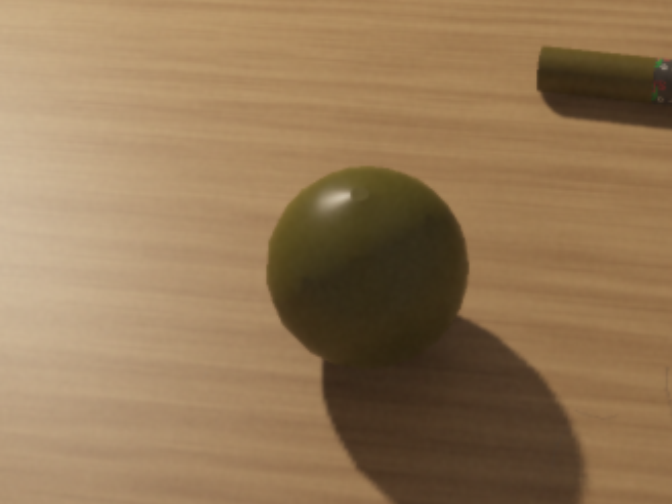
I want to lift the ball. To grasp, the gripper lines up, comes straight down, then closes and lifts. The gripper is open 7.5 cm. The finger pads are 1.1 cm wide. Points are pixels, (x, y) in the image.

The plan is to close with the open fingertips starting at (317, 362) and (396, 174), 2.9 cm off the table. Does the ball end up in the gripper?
Yes
